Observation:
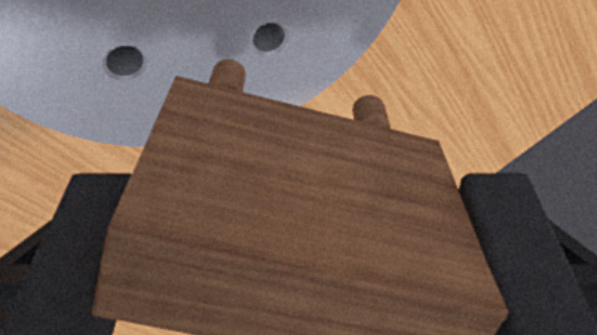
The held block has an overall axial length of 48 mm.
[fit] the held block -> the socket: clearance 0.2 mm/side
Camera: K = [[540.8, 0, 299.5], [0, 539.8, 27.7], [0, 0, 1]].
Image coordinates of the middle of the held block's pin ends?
(299,90)
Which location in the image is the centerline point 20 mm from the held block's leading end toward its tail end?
(299,155)
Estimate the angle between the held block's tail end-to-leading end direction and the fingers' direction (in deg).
10
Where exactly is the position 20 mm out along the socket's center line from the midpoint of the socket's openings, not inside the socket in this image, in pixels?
(223,118)
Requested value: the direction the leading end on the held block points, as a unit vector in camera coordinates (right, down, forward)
[0.00, -0.40, 0.92]
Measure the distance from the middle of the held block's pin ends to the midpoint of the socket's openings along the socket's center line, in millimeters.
10
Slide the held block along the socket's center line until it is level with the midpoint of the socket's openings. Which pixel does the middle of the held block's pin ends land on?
(284,62)
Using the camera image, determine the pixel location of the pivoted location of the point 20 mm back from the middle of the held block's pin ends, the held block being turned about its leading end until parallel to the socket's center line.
(341,164)
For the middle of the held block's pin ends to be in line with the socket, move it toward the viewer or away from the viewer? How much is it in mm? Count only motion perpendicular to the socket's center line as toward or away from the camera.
11 mm toward
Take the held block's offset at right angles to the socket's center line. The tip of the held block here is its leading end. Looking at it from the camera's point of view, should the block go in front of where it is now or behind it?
front
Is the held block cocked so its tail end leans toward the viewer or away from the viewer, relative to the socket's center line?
toward
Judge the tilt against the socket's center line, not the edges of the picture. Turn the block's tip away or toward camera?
toward
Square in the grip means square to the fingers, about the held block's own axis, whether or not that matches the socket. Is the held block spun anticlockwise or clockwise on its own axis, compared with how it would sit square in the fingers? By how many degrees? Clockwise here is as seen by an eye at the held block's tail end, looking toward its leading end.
16° clockwise
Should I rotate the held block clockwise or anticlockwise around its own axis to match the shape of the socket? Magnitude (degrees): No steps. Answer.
16° anticlockwise
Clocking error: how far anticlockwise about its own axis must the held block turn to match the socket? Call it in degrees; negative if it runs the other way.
16
